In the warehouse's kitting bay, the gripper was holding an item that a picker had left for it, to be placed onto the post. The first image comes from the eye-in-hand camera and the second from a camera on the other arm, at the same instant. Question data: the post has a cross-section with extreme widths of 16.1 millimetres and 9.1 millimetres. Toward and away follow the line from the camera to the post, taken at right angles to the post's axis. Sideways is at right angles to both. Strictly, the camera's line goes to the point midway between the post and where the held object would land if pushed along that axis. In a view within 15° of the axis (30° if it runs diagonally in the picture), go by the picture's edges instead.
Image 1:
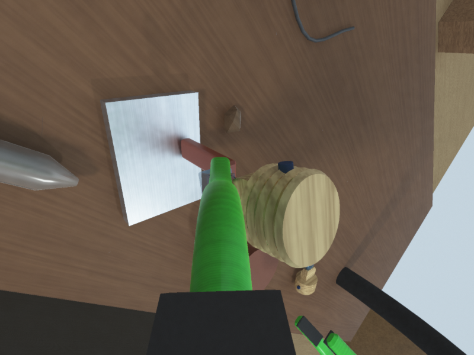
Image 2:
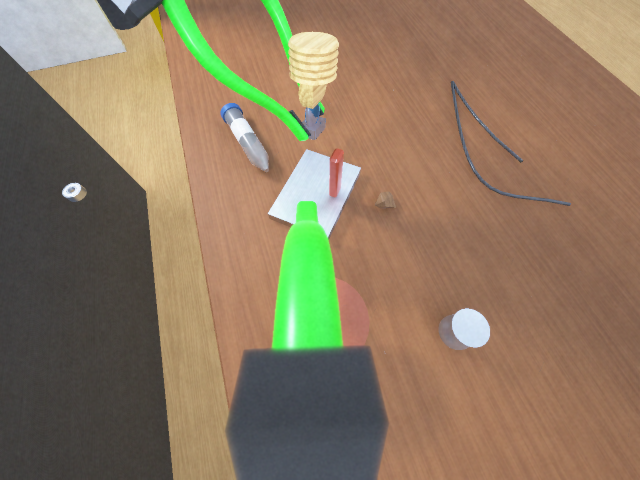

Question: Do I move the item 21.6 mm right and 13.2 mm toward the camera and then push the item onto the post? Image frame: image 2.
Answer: No. Swing the item's rear end 3 degrees left and 14 degrees toward the camera, pivoting on its leading end. Then make that move, and slide it straight on.
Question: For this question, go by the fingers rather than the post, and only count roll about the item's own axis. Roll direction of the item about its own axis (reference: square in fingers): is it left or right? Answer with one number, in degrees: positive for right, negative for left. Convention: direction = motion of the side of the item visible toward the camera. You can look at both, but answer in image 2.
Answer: 0
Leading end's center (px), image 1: x=213, y=188
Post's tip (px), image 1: x=232, y=173
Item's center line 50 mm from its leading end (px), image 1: x=275, y=208
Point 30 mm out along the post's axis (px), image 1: x=264, y=191
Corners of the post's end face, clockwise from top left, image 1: x=229, y=165, x=235, y=164, x=235, y=180, x=229, y=182
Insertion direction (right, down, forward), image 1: [-0.64, -0.36, 0.68]
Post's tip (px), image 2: x=336, y=154
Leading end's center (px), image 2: x=312, y=131
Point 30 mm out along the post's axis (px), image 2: x=337, y=128
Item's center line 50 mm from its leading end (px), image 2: x=313, y=70
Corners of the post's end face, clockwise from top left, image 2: x=336, y=148, x=341, y=150, x=336, y=159, x=331, y=158
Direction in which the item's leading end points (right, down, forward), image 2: [-0.05, 0.64, 0.77]
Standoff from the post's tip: 14.0 mm
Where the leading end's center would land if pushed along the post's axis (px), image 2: x=312, y=142
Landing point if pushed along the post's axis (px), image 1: x=200, y=179
